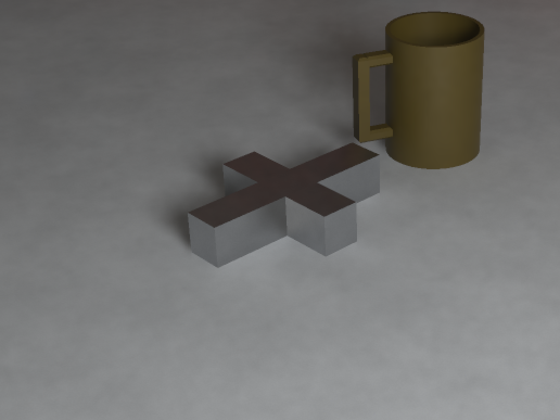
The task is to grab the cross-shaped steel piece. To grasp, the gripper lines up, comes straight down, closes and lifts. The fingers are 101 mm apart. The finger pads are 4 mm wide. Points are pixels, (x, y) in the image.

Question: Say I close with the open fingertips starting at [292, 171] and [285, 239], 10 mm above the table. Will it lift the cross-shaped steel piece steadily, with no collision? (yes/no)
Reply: yes
